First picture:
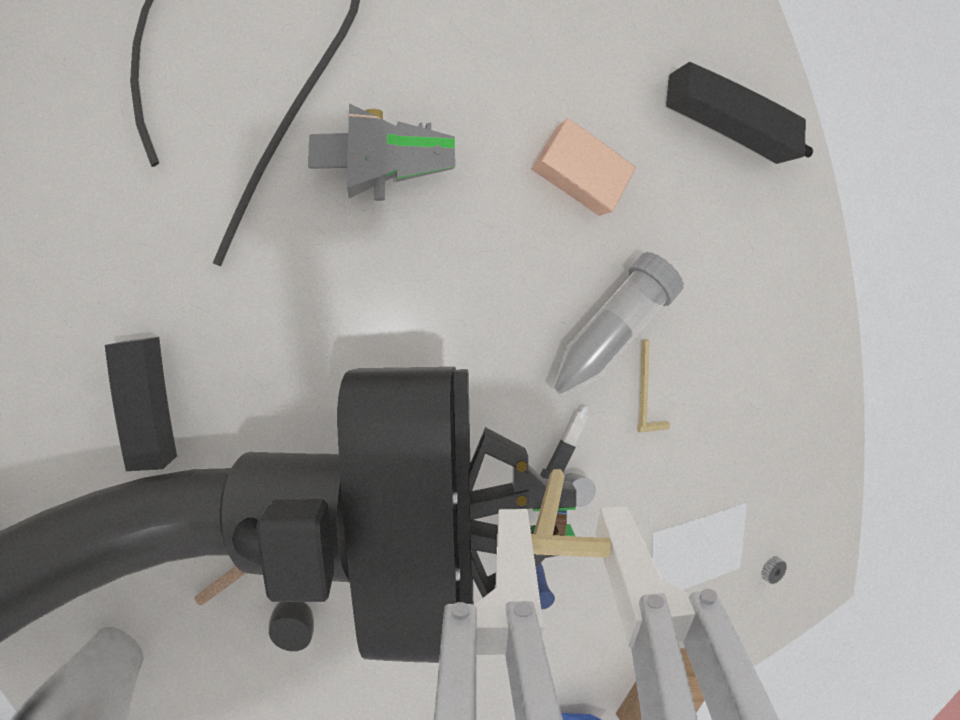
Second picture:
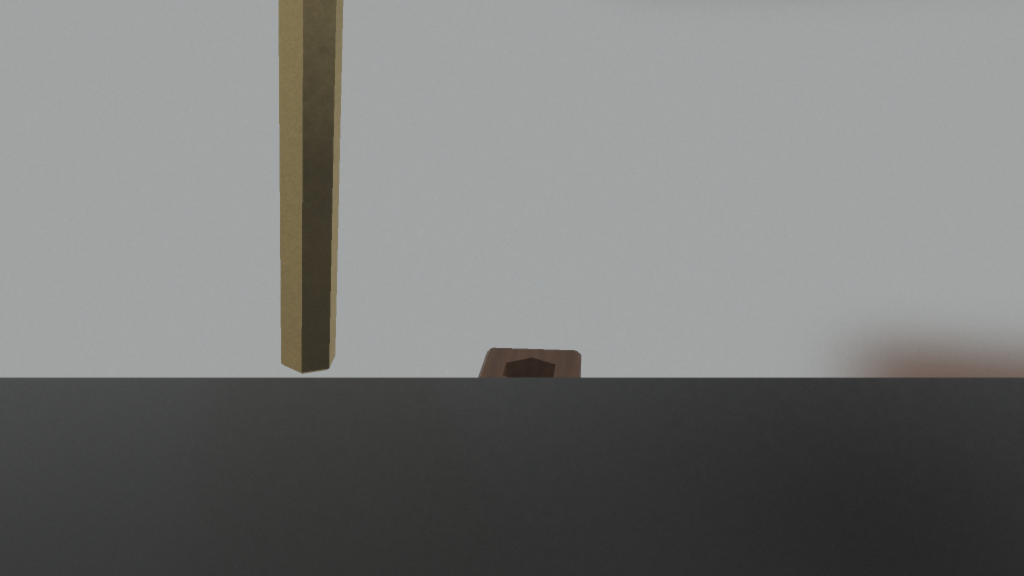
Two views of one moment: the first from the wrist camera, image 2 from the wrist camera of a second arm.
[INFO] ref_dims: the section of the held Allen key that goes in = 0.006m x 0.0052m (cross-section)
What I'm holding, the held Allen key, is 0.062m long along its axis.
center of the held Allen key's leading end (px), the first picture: (557, 475)
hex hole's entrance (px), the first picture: (551, 530)
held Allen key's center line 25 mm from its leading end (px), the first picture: (551, 499)
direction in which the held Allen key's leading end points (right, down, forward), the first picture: [0.23, -0.16, 0.96]
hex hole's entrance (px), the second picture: (529, 369)
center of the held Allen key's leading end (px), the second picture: (308, 362)
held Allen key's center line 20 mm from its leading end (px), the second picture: (309, 186)
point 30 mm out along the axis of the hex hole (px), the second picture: (525, 83)
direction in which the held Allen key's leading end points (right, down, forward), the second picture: [-0.11, 0.91, 0.39]
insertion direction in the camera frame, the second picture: [0.02, 0.94, 0.35]
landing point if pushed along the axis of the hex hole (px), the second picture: (309, 366)
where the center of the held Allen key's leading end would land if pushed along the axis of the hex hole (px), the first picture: (557, 474)
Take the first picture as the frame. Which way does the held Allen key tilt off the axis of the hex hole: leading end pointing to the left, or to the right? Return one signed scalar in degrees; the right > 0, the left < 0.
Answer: 2
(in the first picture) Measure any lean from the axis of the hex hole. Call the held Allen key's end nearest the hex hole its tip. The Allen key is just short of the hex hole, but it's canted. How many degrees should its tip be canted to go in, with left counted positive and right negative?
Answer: +2°
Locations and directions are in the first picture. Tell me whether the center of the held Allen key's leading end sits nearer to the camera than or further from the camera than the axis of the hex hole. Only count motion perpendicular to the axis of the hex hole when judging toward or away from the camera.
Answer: nearer
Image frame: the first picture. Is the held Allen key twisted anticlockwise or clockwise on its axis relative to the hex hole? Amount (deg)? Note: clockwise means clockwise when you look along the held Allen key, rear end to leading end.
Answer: 6 deg anticlockwise
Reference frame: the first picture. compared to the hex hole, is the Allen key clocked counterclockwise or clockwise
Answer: counterclockwise
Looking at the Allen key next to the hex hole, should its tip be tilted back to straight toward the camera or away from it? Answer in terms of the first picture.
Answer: Its tip should be tilted back away from the camera.
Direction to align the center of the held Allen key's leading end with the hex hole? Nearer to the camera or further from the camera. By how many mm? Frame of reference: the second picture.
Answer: 5.2 mm nearer
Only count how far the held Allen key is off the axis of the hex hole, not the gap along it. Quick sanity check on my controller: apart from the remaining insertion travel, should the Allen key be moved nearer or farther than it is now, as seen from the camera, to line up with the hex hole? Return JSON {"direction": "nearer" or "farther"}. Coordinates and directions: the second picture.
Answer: {"direction": "nearer"}
